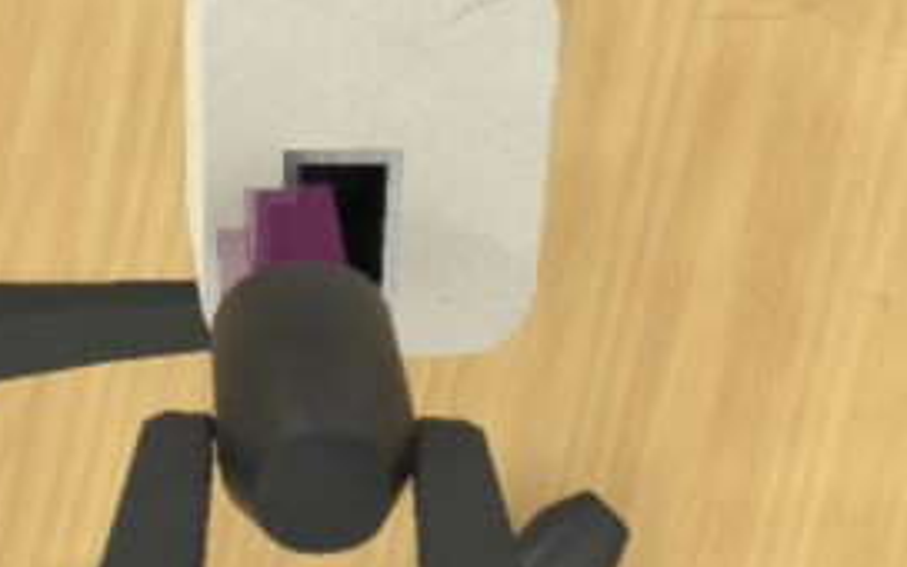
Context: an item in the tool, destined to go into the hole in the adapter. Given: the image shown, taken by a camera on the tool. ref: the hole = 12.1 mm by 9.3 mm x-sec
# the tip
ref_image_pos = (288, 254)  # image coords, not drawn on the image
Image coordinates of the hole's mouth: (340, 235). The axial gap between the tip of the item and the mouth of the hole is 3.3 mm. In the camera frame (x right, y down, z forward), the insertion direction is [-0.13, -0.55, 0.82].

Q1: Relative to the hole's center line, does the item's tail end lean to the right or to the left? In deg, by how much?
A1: Left, 2°
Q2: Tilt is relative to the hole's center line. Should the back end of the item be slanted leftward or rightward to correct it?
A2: It should be slanted rightward.
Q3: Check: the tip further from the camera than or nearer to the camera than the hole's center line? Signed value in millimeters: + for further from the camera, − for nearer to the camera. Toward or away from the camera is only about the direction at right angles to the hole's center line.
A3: -1.1
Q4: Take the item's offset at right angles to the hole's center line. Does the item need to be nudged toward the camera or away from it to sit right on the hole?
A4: Away from it
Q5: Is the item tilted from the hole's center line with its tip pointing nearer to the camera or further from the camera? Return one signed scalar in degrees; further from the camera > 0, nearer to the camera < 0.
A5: 1
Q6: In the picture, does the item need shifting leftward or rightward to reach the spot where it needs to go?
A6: It needs shifting rightward.
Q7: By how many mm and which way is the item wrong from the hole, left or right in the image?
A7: 4.4 mm left
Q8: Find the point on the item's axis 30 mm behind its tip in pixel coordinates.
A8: (318, 456)
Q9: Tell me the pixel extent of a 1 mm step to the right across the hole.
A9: 12.6
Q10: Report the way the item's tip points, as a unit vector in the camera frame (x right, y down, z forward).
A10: [-0.09, -0.55, 0.83]
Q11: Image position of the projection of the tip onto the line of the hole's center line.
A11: (346, 252)
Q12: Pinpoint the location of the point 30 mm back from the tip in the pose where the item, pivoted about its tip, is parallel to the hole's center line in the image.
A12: (336, 456)
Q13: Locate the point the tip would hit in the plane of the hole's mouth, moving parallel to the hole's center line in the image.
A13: (284, 236)
